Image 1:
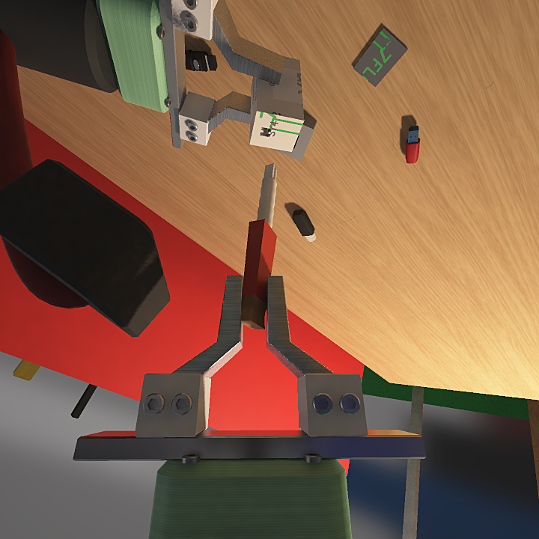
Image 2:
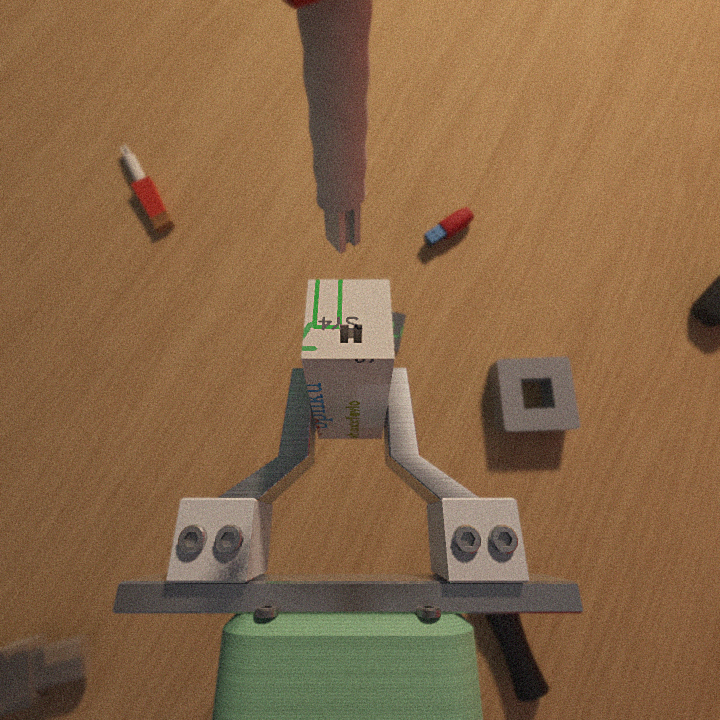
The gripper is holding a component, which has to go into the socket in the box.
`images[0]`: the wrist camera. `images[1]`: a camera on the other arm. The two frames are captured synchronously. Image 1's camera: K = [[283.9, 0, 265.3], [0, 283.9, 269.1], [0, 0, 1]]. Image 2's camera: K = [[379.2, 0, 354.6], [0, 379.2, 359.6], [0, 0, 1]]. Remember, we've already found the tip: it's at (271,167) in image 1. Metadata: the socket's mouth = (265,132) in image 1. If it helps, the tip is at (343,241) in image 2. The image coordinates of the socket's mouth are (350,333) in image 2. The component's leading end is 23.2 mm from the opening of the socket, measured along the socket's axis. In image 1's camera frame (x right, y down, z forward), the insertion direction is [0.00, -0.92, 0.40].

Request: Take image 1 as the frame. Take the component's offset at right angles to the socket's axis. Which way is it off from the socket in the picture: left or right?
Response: Right
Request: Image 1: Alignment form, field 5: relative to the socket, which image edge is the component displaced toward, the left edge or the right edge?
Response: Right edge
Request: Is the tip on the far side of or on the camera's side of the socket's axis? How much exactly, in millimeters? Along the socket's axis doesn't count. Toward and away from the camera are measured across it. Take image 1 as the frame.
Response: Camera's side, 0.6 mm
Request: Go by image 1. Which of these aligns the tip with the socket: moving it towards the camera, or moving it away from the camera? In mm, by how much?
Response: Away, 0.6 mm
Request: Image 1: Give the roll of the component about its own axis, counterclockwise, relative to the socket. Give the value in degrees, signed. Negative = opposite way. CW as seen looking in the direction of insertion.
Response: +36
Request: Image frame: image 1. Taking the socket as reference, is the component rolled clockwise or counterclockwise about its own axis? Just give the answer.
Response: Counterclockwise
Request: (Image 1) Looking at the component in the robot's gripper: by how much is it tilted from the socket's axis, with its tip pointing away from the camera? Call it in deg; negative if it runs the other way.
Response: +1
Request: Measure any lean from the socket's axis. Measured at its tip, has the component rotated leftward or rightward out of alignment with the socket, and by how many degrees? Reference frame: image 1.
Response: Rightward, 6°
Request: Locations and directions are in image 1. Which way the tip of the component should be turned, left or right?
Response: It should be turned to the left.
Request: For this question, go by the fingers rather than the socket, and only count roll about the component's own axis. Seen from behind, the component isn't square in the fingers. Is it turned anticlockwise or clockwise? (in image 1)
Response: anticlockwise
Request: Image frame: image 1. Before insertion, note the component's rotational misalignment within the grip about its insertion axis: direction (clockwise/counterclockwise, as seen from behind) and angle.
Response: Counterclockwise, 25°
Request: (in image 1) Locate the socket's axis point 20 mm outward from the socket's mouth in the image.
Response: (265,163)
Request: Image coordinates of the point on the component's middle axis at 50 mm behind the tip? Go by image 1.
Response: (259,263)
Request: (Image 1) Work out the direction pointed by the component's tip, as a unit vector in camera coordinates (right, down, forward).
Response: [0.10, -0.91, 0.41]
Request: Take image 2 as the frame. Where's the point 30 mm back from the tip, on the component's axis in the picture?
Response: (335,29)
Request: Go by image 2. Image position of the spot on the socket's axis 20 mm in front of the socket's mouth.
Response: (349,265)
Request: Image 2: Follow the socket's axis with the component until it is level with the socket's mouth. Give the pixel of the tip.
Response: (345,324)
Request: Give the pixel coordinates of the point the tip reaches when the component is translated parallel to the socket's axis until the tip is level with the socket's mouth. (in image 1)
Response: (271,131)
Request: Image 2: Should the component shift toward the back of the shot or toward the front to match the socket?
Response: Toward the front
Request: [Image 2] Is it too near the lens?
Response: No
